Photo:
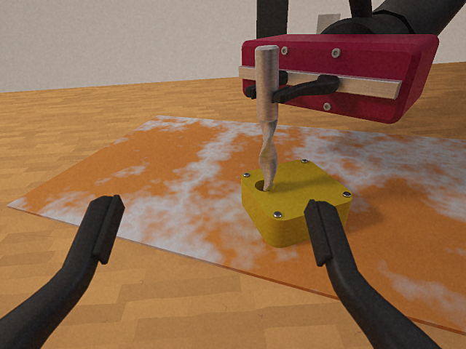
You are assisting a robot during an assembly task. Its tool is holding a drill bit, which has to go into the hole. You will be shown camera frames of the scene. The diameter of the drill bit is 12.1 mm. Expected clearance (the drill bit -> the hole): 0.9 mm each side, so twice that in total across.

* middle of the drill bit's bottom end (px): (268, 186)
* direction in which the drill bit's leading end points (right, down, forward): [0.09, 0.86, 0.51]
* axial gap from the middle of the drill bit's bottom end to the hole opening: 2 mm
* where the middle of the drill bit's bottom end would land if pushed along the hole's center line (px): (268, 189)
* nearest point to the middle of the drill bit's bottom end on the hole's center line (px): (264, 182)
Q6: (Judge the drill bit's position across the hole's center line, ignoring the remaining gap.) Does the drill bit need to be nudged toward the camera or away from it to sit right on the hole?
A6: Away from it
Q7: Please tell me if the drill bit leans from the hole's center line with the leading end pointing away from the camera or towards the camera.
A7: towards
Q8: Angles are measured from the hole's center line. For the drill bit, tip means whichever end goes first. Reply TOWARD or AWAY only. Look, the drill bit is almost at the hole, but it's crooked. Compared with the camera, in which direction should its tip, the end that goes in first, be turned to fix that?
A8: AWAY
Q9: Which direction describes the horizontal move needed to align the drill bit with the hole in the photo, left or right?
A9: Left
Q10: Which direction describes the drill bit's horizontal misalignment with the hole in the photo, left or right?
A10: Right
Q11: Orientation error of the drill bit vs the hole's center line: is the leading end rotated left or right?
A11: right
